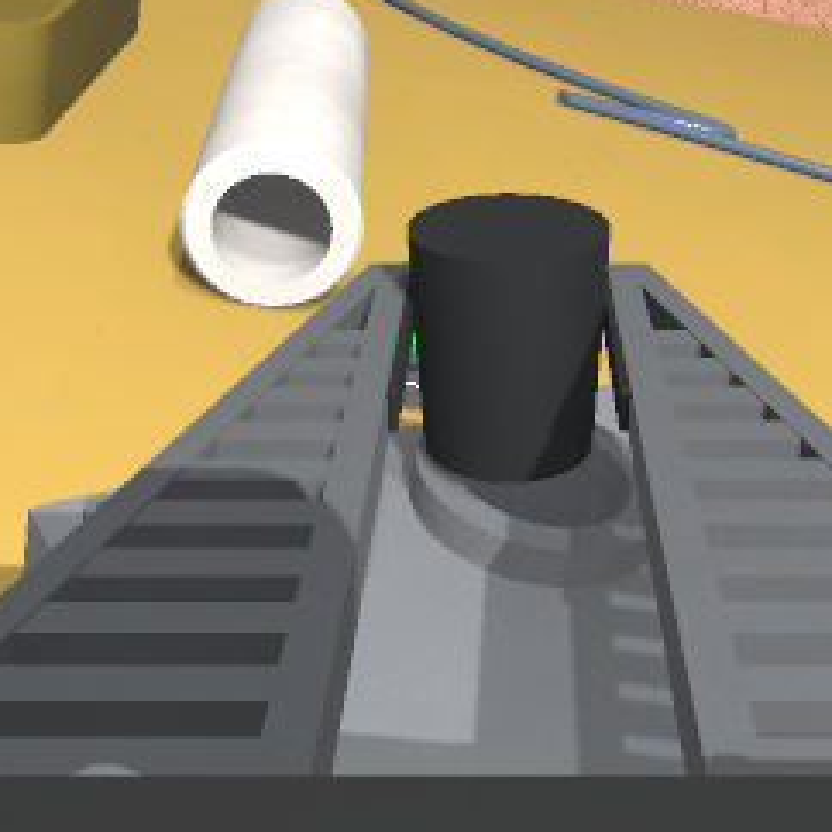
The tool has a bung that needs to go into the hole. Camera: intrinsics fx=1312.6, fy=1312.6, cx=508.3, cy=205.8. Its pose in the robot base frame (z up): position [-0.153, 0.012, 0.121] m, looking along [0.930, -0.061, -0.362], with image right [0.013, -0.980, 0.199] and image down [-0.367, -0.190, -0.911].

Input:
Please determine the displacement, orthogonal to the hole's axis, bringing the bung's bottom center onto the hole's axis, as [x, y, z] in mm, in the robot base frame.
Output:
[-0.4, -4.2, 0.0]
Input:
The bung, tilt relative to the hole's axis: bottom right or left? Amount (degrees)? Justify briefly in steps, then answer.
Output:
Bottom at [508, 439]
20 mm back along its center line: [508, 263]
If it were straight, that would be at [548, 270]
The difference has a component of 40.3 px left
At about 9.94 px/mm, that's 40.3 / 9.94 = 4.1 mm
Its top leans asin(4.1 / 20) = 12° that way, so its bottom points right
So: 12° right
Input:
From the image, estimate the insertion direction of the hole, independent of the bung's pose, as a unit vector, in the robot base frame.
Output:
[0.00, 0.00, -1.00]
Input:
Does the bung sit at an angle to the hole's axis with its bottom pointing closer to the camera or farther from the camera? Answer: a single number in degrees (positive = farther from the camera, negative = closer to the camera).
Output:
-1
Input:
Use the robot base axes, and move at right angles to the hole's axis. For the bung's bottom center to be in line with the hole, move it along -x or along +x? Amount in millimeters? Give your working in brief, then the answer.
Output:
Move right ≈ 4.2 mm, along [-0.13, -0.99, 0.00]
Move farther from the camera ≈ 0.2 mm, along [0.99, -0.13, 0.00]
x: 4.2 × -0.13 + 0.2 × 0.99 = -0.3 mm
So: 0.3 mm -x
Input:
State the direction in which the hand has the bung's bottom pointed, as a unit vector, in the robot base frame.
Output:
[-0.04, -0.20, -0.98]
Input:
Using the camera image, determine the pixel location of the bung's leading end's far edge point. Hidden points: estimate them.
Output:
[519, 400]
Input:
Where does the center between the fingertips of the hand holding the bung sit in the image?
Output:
[508, 279]
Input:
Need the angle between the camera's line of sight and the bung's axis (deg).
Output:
61
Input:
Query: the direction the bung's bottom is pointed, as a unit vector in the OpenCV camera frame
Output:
[0.00, 0.94, 0.33]
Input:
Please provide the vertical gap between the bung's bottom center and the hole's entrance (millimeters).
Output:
2.9
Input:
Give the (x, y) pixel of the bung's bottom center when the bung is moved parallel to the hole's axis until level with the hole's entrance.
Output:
[503, 462]
